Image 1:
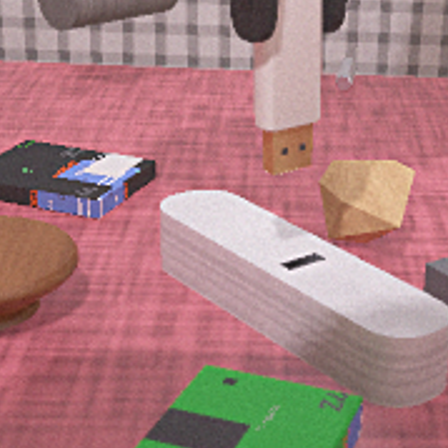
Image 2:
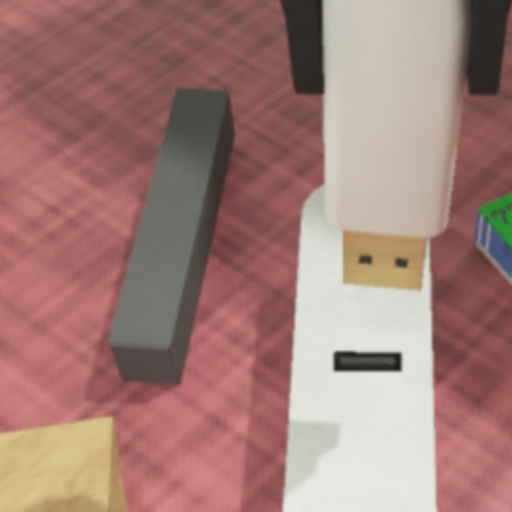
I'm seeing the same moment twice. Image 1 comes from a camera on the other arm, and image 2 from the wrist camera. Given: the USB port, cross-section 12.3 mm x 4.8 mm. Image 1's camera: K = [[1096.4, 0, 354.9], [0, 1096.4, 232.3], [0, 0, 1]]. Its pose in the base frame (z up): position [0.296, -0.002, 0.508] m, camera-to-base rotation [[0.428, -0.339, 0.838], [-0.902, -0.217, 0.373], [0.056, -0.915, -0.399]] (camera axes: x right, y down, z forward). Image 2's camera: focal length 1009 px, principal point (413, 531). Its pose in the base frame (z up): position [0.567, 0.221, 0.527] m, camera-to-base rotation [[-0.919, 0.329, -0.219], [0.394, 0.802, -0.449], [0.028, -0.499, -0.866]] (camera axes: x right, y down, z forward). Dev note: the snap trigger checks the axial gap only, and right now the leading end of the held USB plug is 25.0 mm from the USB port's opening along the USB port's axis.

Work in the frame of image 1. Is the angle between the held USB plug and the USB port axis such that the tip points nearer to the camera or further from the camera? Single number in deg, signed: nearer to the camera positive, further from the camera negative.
-2
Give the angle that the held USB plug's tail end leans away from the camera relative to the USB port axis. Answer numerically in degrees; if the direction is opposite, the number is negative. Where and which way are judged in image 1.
-2
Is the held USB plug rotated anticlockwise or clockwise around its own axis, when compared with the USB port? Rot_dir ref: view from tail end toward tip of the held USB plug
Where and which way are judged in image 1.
Clockwise
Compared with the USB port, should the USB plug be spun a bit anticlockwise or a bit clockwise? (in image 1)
anticlockwise
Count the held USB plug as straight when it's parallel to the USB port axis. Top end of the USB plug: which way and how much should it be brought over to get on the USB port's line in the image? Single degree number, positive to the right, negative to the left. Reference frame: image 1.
2°
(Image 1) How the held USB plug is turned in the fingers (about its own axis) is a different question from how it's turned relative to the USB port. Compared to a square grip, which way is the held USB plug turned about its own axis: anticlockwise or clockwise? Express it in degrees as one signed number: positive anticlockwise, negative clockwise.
-4
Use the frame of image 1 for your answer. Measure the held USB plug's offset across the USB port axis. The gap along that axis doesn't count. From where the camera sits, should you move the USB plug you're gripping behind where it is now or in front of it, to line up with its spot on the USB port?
In front
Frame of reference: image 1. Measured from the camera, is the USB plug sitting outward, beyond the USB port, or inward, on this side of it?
Outward
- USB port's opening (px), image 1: (303, 261)
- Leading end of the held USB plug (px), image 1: (287, 168)
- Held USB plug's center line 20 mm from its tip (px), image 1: (287, 91)
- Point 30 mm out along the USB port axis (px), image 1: (307, 151)
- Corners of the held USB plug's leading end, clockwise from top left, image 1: (262, 170), (302, 160), (312, 165), (273, 176)
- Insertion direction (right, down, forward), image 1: [-0.06, 0.92, 0.40]
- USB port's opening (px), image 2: (367, 361)
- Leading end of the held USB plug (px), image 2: (382, 277)
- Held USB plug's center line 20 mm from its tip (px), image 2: (389, 171)
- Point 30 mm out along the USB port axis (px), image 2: (365, 232)
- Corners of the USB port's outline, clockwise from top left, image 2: (333, 350), (402, 351), (402, 372), (332, 372)
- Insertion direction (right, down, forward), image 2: [-0.03, 0.50, 0.87]
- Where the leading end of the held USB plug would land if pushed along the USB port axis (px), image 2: (382, 380)
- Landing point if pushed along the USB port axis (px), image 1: (284, 258)
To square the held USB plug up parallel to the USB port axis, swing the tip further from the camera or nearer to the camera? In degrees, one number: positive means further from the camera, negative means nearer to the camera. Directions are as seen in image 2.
0
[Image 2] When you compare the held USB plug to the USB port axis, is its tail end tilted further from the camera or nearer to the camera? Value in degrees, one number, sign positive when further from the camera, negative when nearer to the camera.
0
